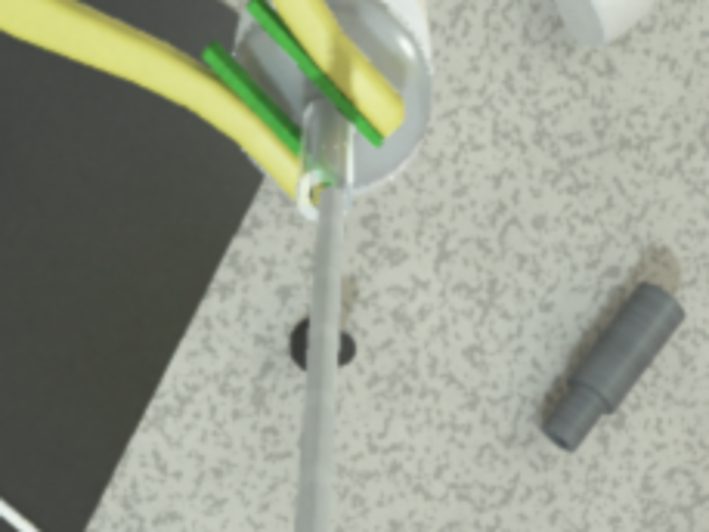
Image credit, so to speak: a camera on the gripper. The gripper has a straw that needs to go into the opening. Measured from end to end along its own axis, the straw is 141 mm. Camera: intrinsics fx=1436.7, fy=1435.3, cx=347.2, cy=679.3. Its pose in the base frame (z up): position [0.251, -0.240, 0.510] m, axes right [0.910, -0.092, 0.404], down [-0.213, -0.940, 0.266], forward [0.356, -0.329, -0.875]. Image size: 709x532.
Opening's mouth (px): [323, 196]
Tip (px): [331, 198]
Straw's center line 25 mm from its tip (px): [327, 264]
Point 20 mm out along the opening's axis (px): [319, 251]
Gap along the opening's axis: 0.2 mm
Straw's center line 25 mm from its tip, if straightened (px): [327, 268]
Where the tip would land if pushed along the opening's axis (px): [331, 198]
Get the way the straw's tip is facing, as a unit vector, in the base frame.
[0.42, 0.37, -0.83]
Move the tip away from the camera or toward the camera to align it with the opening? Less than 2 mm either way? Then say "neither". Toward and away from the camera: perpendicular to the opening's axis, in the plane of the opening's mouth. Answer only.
neither
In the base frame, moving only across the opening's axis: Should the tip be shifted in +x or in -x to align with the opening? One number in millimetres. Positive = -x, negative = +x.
1.2
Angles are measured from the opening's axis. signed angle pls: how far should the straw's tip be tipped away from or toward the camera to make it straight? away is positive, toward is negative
-2°
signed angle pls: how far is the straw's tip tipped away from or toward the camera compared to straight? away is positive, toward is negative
+2°
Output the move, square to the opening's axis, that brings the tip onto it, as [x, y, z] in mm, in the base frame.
[-1.2, 0.4, -0.5]
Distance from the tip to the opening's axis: 1.4 mm
